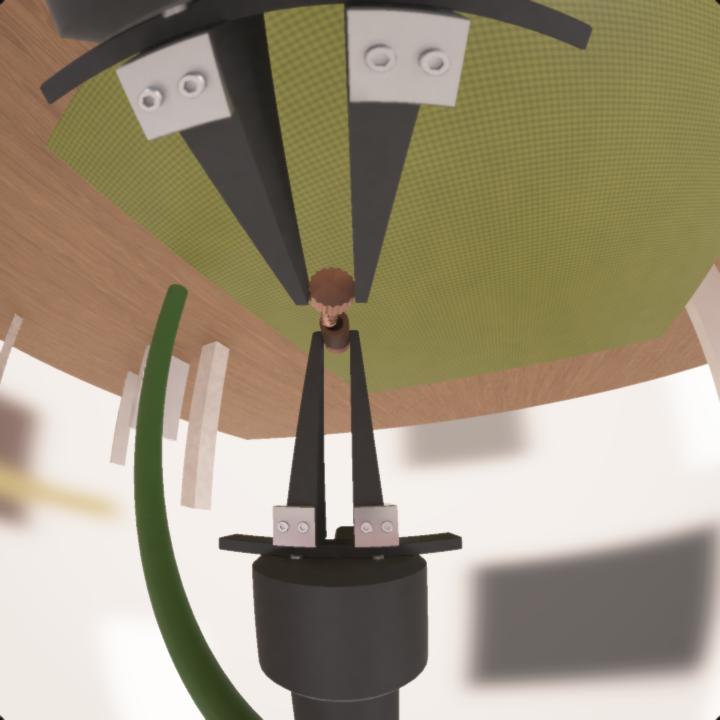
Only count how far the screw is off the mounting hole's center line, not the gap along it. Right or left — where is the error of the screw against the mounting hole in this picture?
Left
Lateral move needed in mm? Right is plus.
2.2 mm
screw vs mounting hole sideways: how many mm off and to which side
2.2 mm, left
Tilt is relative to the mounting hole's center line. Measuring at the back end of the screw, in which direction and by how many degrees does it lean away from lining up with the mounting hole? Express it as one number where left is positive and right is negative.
-8°
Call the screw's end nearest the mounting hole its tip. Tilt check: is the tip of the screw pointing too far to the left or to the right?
left
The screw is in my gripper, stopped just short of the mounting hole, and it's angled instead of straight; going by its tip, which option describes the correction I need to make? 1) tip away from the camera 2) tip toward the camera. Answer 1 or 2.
2
